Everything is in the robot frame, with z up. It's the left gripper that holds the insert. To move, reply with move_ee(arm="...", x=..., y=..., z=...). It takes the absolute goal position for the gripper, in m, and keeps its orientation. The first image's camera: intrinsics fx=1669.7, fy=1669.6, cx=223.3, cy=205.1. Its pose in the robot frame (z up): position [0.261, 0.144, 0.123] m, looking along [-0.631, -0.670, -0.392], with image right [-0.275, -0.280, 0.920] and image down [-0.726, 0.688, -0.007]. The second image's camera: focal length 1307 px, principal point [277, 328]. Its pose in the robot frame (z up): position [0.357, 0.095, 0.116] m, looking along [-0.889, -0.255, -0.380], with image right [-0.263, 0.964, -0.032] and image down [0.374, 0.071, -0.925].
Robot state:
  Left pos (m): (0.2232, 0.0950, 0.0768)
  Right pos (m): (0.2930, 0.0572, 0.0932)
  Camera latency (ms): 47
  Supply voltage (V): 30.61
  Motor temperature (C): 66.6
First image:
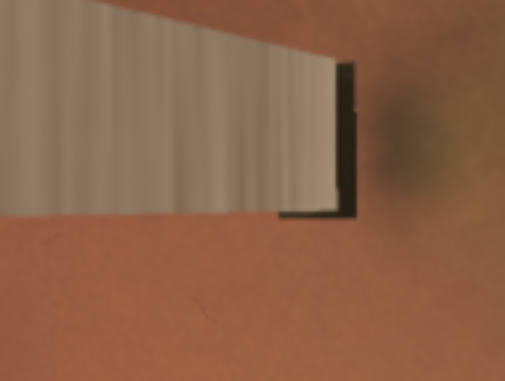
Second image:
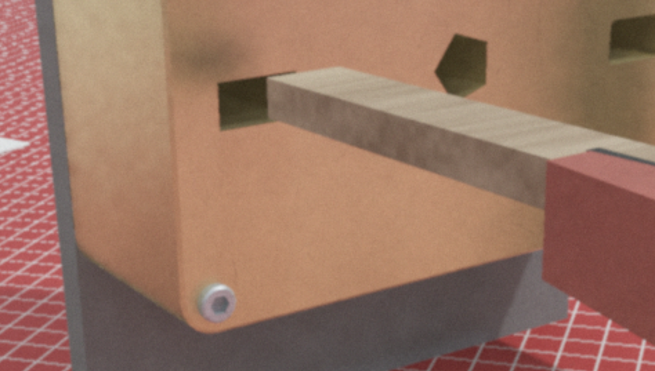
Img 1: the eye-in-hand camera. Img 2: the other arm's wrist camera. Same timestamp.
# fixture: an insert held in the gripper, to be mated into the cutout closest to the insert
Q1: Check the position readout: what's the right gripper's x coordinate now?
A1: 0.2930 m

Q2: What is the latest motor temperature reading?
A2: 66.6 C

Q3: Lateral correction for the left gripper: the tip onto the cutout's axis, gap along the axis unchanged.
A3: move_ee(arm="left", x=0.2232, y=0.0950, z=0.0733)
